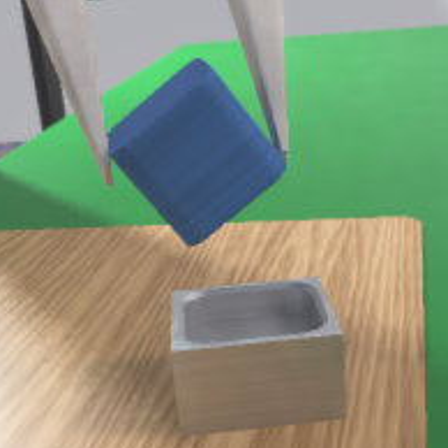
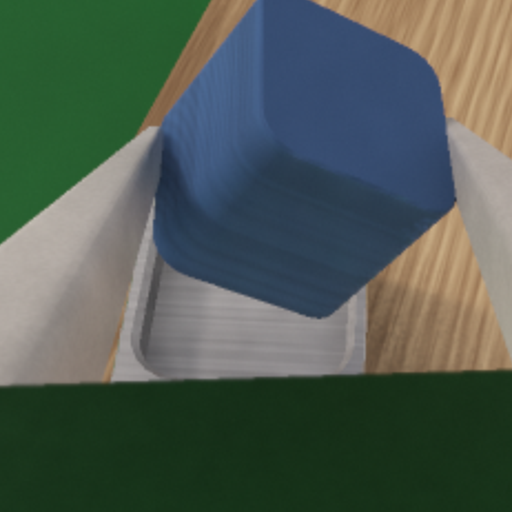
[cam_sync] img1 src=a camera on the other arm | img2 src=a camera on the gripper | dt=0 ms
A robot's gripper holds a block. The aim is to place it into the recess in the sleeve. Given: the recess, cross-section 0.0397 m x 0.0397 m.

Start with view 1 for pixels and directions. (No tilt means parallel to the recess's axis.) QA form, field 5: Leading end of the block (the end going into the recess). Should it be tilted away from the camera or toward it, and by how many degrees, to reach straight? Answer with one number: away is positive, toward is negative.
-6°
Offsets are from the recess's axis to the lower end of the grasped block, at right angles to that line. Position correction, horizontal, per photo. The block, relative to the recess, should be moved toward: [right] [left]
Right
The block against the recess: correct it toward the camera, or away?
toward the camera
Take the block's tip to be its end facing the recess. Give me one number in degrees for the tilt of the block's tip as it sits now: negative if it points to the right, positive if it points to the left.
-33°
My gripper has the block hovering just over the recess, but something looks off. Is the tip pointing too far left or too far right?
Too far right.
